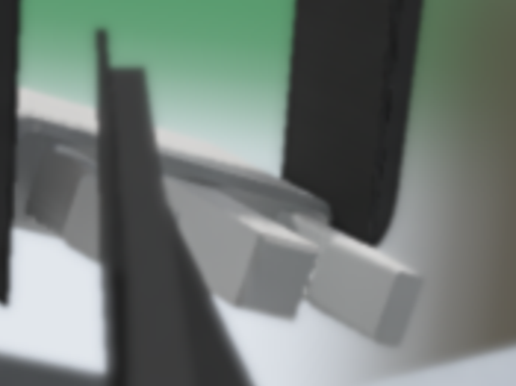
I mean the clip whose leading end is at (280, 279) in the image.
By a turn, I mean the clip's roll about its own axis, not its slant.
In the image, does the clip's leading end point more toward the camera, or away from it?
toward
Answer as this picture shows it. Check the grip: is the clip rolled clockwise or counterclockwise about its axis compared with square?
clockwise
